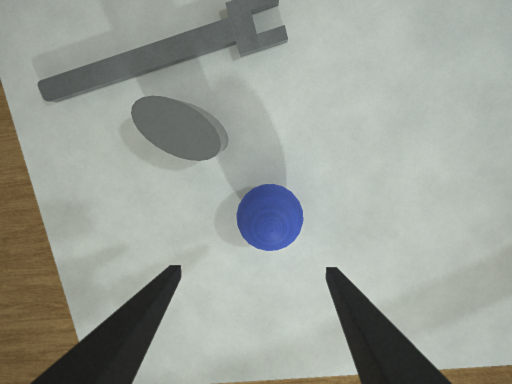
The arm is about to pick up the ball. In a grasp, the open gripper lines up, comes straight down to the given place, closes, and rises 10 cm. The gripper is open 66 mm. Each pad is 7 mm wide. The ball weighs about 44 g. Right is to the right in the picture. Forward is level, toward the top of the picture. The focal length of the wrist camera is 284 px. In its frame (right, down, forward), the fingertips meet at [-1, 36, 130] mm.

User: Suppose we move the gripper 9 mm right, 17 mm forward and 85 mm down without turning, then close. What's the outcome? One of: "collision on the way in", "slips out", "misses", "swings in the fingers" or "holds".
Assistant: slips out
